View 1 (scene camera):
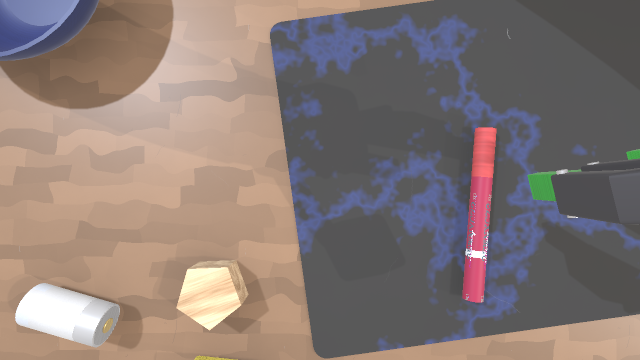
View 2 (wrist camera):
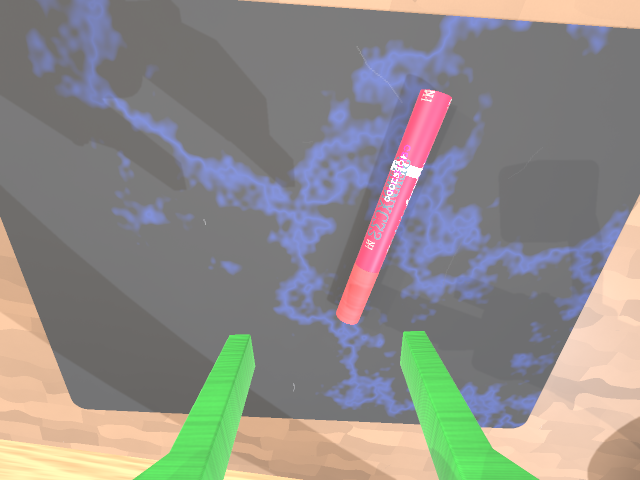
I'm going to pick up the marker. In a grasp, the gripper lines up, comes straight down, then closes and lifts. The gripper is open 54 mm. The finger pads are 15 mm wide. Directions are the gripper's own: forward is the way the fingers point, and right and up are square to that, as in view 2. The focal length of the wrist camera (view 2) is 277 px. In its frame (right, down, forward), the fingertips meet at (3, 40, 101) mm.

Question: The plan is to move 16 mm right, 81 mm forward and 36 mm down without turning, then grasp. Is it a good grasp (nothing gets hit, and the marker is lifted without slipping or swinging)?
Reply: Yes

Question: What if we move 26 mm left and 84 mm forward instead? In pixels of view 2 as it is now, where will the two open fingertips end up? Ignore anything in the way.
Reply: (242, 255) and (325, 253)
